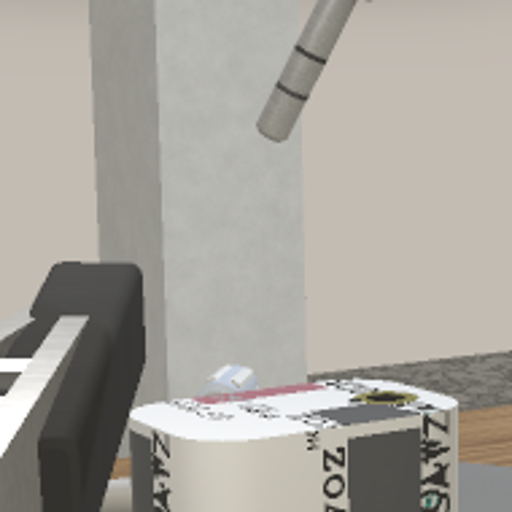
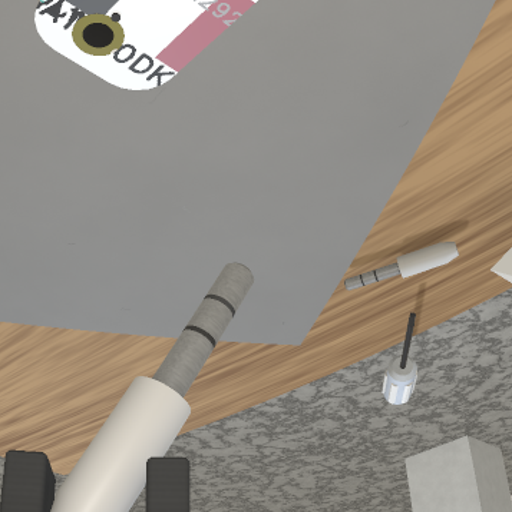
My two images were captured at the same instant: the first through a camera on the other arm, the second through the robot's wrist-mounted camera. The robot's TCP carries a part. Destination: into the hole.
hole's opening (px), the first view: (385,397)
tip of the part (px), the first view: (269,136)
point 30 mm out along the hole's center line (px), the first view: (383,218)
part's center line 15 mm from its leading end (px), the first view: (306,63)
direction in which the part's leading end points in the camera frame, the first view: [-0.46, 0.84, 0.28]
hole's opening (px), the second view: (98,35)
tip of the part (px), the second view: (241,270)
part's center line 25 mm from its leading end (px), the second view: (176,373)
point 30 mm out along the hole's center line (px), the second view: (84,136)
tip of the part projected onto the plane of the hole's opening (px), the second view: (229,116)
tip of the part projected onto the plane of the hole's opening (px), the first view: (274,367)
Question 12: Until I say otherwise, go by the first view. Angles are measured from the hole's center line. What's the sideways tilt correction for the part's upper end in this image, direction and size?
Left, 28°
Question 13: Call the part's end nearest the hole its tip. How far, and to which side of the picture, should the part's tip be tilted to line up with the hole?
28° to the right
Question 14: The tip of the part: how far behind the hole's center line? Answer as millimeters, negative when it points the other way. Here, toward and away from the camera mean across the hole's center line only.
+31.4
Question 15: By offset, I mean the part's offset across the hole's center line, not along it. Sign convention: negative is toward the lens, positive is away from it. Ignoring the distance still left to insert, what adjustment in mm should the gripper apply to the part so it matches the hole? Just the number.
-31.4
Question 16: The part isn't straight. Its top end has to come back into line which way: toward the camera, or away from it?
away
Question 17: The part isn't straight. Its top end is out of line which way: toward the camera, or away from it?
toward
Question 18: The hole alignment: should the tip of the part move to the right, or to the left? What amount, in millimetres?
19.5 mm right
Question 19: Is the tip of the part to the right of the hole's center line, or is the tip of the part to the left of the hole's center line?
left
